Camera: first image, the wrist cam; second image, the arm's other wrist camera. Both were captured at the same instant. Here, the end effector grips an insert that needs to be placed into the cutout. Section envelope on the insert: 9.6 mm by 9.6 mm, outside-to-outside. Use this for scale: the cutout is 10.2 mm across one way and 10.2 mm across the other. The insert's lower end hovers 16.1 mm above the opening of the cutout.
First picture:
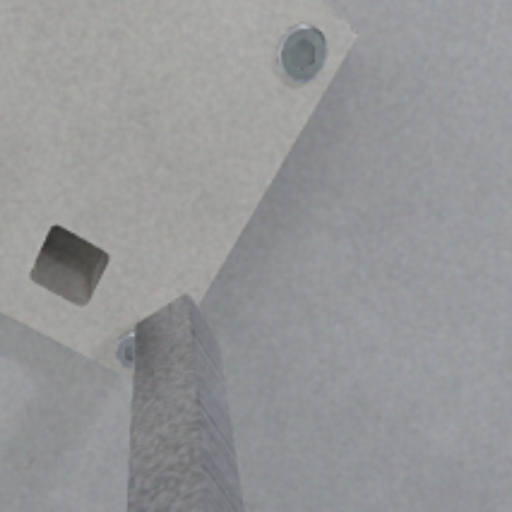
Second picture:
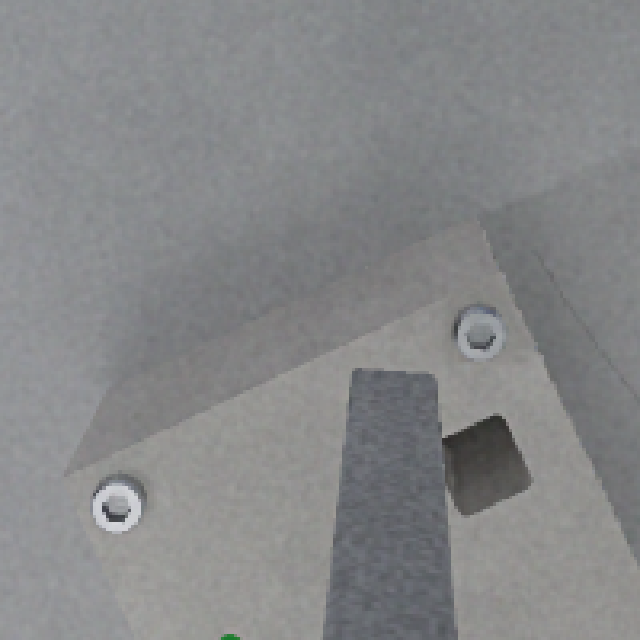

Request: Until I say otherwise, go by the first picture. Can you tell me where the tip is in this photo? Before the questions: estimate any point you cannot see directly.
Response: [177, 335]
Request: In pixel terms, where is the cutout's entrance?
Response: [69, 267]
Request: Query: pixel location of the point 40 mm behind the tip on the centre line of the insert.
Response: [185, 475]
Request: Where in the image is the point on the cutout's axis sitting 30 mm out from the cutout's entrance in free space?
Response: [44, 348]
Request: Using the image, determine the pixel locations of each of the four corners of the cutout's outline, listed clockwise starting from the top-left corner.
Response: [53, 221], [112, 255], [84, 309], [27, 278]
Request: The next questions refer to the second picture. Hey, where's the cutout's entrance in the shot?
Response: [481, 465]
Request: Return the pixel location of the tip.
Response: [392, 413]
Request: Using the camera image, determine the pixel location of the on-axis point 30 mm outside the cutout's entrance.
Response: [517, 613]
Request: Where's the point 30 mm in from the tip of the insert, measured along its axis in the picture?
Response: [389, 570]
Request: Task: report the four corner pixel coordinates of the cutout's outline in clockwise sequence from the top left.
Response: [427, 446], [501, 411], [535, 485], [462, 520]
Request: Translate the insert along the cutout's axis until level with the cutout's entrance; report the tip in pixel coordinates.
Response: [387, 357]
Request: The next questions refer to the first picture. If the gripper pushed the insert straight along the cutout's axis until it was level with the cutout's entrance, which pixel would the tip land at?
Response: [178, 294]
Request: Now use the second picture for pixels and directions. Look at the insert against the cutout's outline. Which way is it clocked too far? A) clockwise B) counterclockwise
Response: A
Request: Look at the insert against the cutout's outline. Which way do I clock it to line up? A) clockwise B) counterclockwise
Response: B
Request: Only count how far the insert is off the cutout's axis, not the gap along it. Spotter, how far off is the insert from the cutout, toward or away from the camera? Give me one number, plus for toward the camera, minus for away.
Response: +15 mm
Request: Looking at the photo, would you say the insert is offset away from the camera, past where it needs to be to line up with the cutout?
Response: No
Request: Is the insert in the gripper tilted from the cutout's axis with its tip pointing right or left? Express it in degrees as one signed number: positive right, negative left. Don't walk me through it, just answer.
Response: 3
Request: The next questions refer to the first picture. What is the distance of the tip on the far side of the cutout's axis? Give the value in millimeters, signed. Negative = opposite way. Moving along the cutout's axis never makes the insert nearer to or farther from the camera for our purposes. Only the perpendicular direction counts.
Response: 0
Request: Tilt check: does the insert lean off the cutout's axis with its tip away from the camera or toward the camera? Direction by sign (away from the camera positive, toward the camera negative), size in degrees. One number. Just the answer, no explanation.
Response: 2
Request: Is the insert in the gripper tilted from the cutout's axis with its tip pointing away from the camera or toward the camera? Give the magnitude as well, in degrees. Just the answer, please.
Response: away, 2°
